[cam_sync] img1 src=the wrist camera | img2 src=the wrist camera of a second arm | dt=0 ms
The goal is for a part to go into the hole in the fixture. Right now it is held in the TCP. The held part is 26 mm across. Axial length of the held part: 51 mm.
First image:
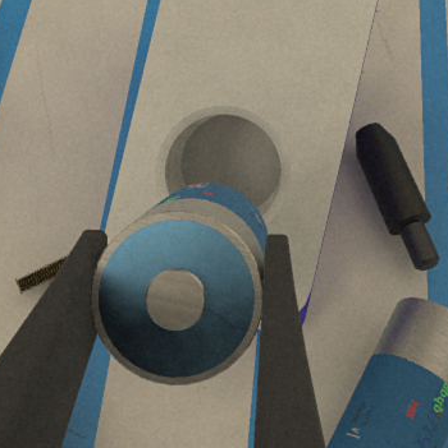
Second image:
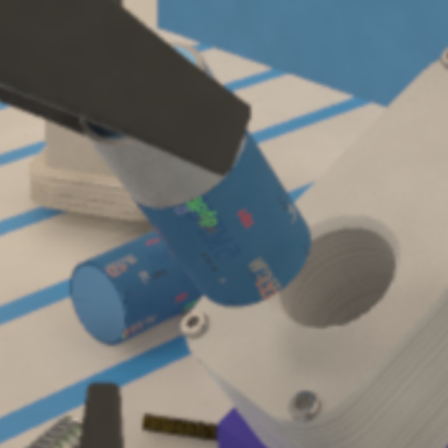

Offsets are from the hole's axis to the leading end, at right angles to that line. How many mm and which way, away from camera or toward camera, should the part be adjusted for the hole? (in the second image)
5.5 mm away from the camera.
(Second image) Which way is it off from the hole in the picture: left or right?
Left
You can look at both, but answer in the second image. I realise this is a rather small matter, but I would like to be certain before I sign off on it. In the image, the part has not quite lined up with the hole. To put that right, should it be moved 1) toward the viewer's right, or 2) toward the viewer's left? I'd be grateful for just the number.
1
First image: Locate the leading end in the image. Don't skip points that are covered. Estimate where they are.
(206, 245)
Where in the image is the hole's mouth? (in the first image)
(222, 173)
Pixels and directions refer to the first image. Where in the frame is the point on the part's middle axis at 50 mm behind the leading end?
(176, 298)
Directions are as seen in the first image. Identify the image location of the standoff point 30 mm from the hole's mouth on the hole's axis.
(211, 184)
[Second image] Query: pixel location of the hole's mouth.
(332, 271)
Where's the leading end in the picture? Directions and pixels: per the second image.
(253, 256)
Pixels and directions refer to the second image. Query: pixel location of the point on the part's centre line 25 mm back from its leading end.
(200, 178)
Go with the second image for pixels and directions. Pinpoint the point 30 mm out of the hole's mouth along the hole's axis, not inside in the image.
(276, 182)
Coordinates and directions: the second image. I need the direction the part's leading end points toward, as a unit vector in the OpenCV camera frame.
[0.46, 0.67, 0.58]
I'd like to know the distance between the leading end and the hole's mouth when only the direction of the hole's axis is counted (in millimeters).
21.4 mm
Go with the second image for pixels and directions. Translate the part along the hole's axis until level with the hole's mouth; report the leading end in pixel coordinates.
(294, 317)
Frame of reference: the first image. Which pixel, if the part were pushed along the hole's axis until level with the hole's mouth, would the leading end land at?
(214, 231)
